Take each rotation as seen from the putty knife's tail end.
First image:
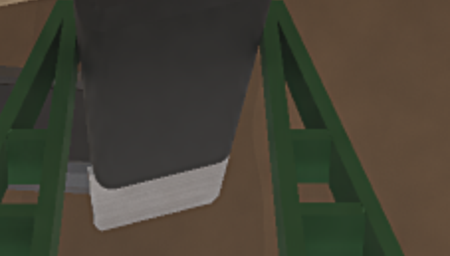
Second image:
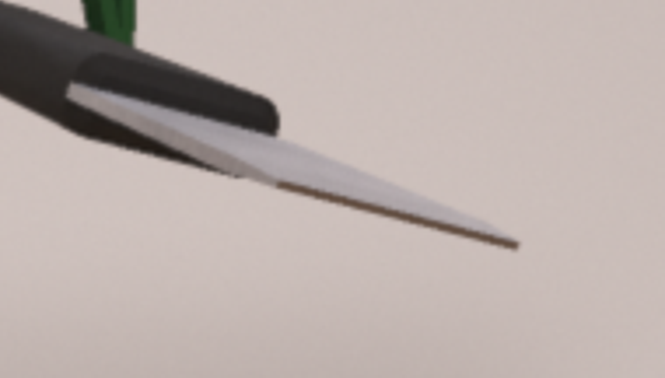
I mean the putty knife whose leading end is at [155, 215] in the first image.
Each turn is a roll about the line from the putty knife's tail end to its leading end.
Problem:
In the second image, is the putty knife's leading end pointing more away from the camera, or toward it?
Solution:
toward
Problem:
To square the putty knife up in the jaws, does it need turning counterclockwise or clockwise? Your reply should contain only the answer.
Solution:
clockwise
